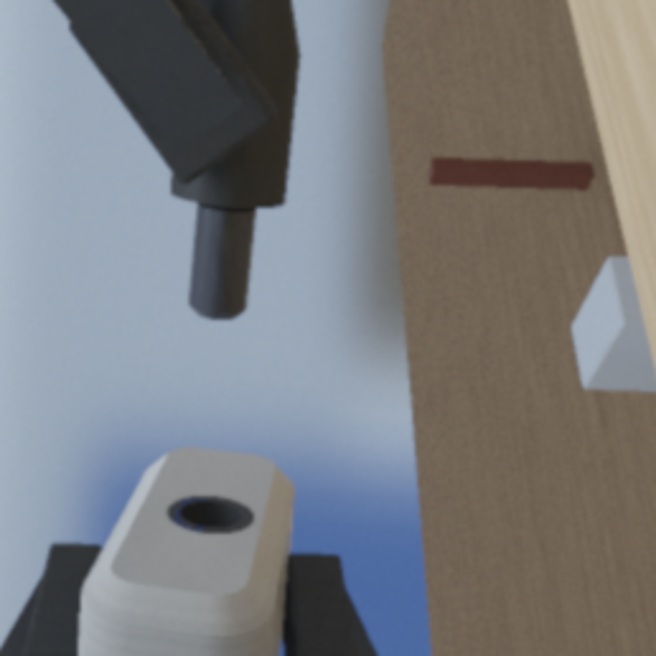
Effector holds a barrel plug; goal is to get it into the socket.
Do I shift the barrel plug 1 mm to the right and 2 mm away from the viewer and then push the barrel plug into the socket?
Not yet. That move goes the wrong way. Shift the barrel plug 1 mm to the right and 2 mm toward the viewer. Then push it straight in.
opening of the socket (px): (210, 514)
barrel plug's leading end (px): (216, 314)
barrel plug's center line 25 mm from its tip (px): (242, 41)
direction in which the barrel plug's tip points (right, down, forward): [-0.09, 0.99, 0.15]
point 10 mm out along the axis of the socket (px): (217, 409)
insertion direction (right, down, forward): [-0.06, 0.99, 0.11]
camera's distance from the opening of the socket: 10.4 cm
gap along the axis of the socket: 18 mm
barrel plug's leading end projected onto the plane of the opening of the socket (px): (203, 505)
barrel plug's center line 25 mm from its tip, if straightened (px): (234, 41)
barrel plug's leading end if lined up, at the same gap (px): (223, 320)
